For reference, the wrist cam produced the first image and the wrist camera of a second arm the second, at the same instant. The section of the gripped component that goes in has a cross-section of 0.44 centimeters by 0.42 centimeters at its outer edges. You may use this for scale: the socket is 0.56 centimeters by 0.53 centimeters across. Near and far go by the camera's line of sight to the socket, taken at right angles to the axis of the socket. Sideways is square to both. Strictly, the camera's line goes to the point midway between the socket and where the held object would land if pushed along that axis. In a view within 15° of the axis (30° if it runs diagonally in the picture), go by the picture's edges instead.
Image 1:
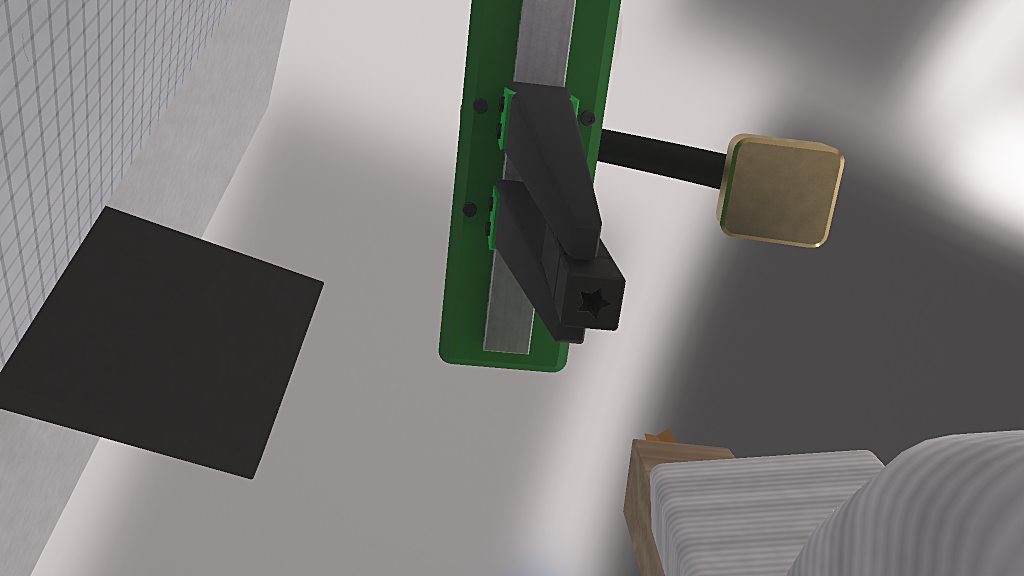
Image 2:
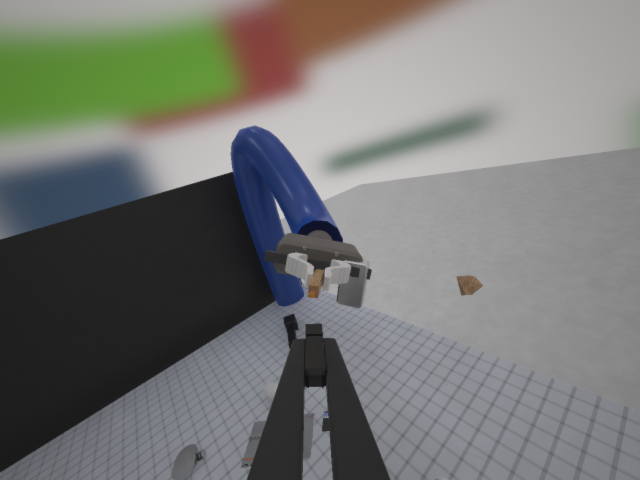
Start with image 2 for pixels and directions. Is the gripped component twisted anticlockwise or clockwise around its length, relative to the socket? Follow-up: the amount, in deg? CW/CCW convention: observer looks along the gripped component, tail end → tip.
1 deg anticlockwise
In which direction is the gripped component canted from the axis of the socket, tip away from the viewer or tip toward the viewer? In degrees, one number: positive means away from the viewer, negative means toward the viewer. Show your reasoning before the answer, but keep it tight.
Tip at (311, 296)
50 mm back along its center line: (319, 276)
If it were straight, that would be at (311, 272)
The difference has a component of 4.1 px away from the viewer
At about 1.01 px/mm, that's 4.1 / 1.01 = 4.1 mm
Its tail end leans asin(4.1 / 50) = 5° that way, so its tip points toward the viewer
Answer: -5
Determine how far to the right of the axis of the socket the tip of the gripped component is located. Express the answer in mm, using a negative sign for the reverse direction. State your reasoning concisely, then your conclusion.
Tip at (311, 296), socket at (313, 330)
Gap along the axis ≈ 43.9 mm
Pushed straight in, it lands at (312, 329)
Its miss has a component of 1.6 px to the left
Scale that way ≈ 1.73 px/mm
Offset = 1.6 / 1.73 = 0.9 mm
Answer: -0.9
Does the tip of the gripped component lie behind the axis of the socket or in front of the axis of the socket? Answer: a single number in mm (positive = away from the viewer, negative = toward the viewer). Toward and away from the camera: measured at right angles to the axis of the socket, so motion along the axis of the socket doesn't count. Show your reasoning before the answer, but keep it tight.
Image 2: tip at (311, 296), socket at (313, 330)
Image 1: tip at (658, 445), socket at (593, 302)
Let g be the gap along the axis, d the offset away from image 2's camera, and s the offset to the right in image 2
s ≈ -1.0 mm
In image 2 it looks 24.4 mm out along the axis: 0.54 g - 0.84 d = 24.4
In image 1 it looks 0.3 mm across the axis (right is positive): -0.85 d + 0.52 s = 0.3
Solving: g = 43.7 mm, d = -1.0 mm
Answer: -1.0
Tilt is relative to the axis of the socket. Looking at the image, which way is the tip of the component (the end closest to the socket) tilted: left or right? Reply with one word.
left
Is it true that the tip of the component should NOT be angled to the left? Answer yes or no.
yes
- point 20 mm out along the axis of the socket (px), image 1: (614, 351)
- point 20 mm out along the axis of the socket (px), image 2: (313, 313)
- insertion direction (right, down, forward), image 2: [0.04, 0.23, -0.97]
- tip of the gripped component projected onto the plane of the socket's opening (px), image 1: (597, 308)
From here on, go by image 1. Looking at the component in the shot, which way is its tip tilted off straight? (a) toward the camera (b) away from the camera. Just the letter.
b
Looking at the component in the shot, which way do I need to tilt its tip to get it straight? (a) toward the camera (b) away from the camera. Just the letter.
a
